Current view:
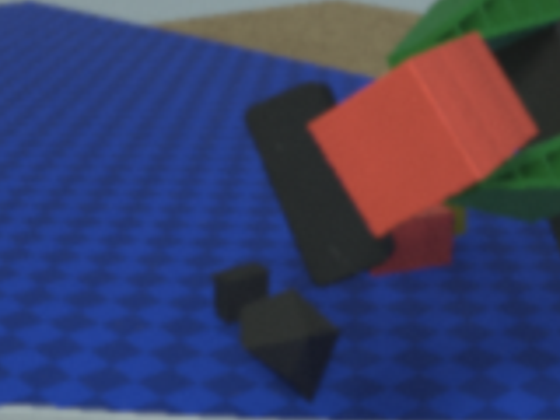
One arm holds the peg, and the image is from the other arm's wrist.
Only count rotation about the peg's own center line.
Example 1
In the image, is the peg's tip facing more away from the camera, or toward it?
Toward
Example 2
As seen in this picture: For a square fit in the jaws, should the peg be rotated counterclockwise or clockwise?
Clockwise
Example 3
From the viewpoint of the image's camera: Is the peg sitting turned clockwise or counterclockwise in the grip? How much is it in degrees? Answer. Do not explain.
Counterclockwise, 7°
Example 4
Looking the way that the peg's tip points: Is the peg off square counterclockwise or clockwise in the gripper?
Clockwise
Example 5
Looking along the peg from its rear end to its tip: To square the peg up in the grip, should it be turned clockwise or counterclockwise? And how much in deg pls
Counterclockwise, 7°
